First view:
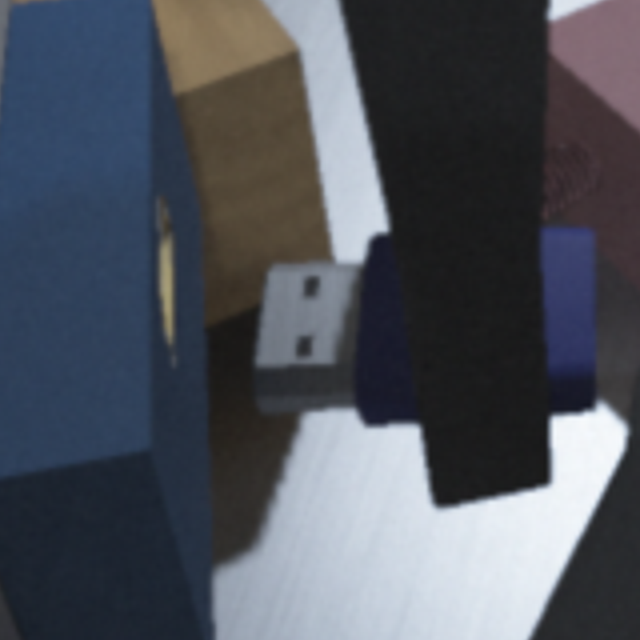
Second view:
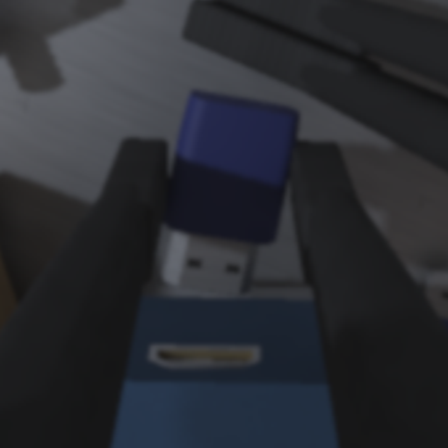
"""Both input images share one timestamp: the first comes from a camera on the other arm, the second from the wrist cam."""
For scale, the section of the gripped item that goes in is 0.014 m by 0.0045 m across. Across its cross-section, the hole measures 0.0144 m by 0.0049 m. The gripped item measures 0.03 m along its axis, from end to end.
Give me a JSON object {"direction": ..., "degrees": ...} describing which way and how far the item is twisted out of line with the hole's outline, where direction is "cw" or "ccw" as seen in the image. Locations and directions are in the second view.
{"direction": "ccw", "degrees": 9}
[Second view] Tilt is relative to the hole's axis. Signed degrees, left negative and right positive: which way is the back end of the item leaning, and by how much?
+11°
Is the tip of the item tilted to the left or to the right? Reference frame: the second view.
The tip is tilted to the left.
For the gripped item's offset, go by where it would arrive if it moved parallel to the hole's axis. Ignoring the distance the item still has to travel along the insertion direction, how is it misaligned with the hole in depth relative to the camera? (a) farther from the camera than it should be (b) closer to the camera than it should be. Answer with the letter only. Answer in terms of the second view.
a
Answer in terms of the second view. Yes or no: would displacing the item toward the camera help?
Yes
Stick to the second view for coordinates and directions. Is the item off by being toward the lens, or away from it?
Away from the lens, 9.9 mm.
